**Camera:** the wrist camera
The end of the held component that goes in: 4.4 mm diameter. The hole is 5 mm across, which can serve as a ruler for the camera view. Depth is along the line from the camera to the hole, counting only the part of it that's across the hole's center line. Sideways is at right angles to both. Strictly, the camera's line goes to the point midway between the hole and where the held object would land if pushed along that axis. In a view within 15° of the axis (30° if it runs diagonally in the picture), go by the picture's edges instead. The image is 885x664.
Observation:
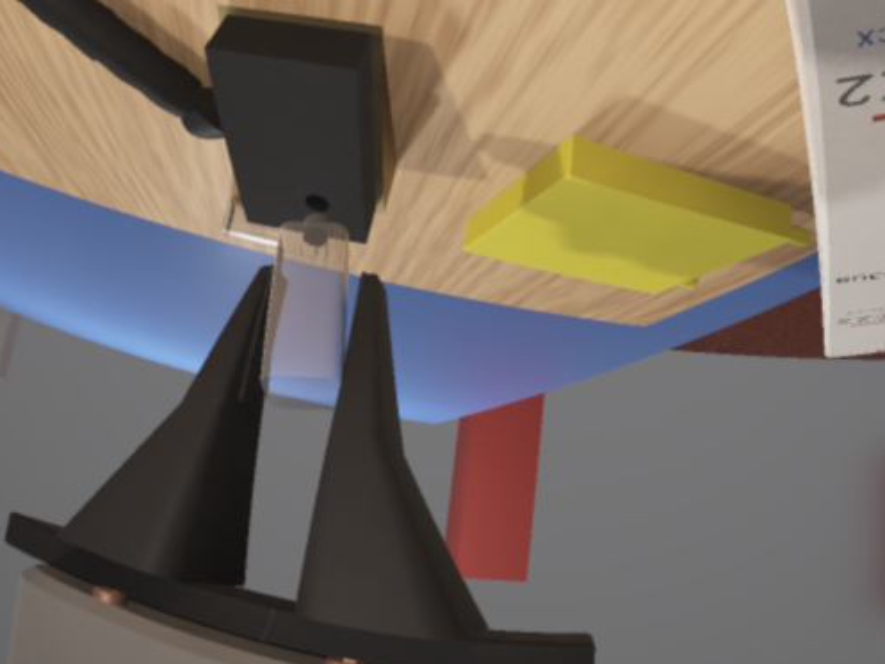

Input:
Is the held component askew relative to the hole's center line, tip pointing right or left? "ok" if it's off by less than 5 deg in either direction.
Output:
Left
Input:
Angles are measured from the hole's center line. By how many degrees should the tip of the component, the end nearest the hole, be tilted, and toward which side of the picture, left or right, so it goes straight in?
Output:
9° to the right
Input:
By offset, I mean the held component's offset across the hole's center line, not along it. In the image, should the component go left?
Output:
Yes
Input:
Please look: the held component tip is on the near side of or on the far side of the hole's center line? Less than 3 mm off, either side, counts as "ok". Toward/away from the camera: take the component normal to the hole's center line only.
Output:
Near side
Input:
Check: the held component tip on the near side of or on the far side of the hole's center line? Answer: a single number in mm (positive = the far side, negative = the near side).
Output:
-6.3
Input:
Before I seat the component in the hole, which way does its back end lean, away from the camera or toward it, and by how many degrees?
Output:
Toward the camera, by 7 degrees.
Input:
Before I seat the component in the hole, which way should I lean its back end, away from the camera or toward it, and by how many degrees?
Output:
Away from the camera, by 7 degrees.
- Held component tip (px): (317, 221)
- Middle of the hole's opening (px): (317, 203)
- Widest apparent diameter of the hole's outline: 26 px
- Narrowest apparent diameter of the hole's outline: 15 px
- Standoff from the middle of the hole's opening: 8.3 mm
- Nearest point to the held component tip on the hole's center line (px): (305, 237)
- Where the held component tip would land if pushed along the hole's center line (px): (328, 186)
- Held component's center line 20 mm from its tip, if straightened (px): (286, 316)
